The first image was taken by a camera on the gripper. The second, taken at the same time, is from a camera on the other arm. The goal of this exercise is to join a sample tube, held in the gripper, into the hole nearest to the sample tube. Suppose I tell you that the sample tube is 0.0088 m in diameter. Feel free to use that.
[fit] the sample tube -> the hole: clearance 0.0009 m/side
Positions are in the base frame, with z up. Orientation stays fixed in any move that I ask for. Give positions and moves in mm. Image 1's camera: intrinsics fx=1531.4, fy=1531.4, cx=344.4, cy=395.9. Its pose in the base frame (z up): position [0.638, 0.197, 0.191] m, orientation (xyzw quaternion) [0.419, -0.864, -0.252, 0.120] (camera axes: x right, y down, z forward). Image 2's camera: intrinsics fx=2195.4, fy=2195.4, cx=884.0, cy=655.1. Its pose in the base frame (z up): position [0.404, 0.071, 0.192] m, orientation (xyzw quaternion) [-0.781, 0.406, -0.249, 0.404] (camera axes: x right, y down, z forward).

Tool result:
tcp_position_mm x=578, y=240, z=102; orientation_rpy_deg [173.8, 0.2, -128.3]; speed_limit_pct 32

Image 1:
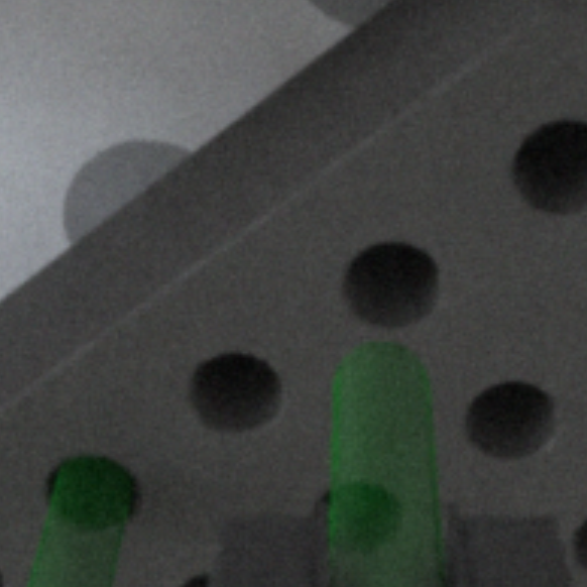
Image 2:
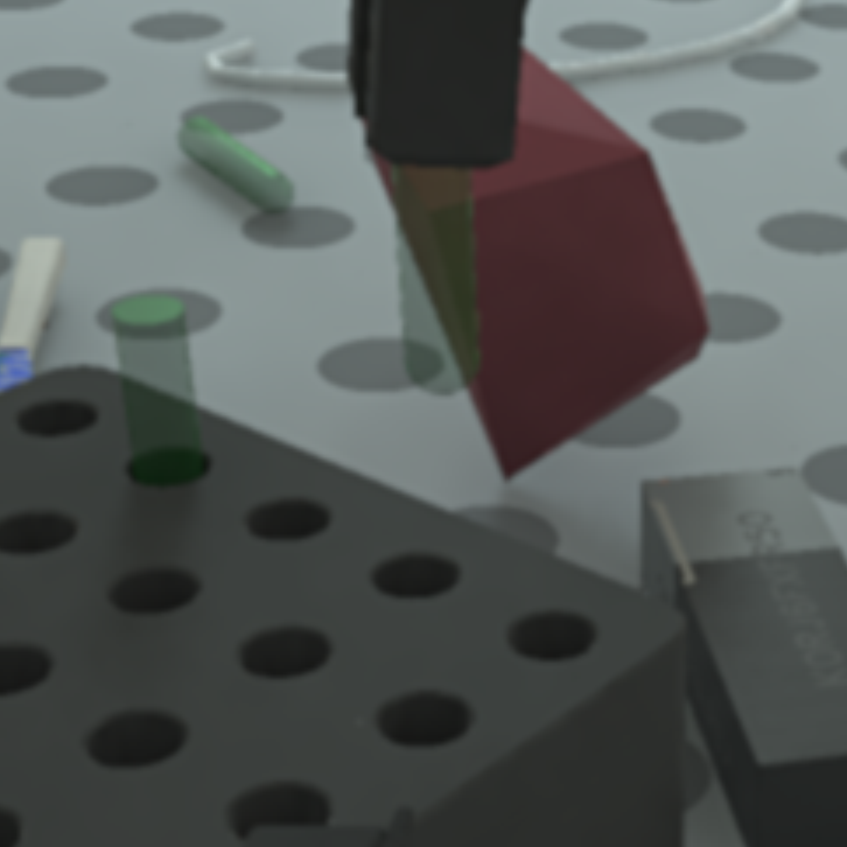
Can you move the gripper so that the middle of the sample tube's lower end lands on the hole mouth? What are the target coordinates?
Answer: x=573, y=242, z=78
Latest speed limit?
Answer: 32%
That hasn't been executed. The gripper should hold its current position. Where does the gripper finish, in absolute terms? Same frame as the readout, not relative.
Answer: x=578, y=240, z=102
